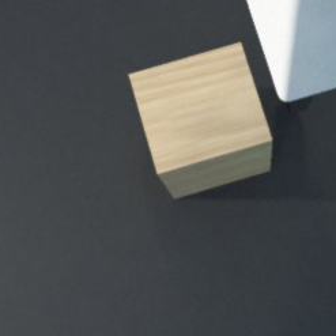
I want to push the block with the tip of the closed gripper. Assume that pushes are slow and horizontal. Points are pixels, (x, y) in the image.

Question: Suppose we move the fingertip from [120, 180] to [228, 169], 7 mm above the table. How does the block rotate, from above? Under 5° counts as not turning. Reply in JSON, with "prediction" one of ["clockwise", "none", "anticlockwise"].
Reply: {"prediction": "anticlockwise"}
